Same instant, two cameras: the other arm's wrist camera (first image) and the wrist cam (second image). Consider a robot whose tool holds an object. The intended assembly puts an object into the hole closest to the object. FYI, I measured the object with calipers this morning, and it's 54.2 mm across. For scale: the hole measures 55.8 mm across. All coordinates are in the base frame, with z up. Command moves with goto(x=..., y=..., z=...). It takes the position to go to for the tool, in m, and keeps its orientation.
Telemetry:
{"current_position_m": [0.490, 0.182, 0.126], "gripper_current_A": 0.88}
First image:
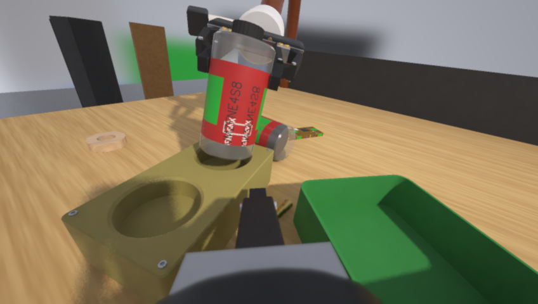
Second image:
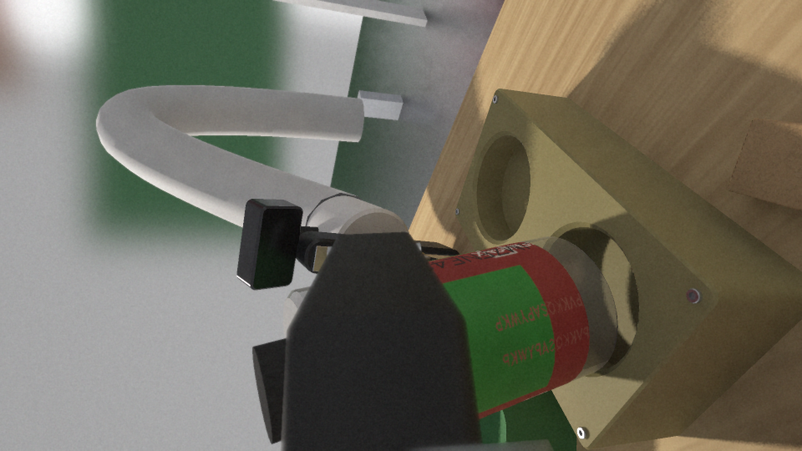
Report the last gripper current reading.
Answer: 0.88 A

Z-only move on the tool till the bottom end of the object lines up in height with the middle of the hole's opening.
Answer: goto(x=0.490, y=0.182, z=0.120)

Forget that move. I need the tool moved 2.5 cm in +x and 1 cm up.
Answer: goto(x=0.515, y=0.182, z=0.136)
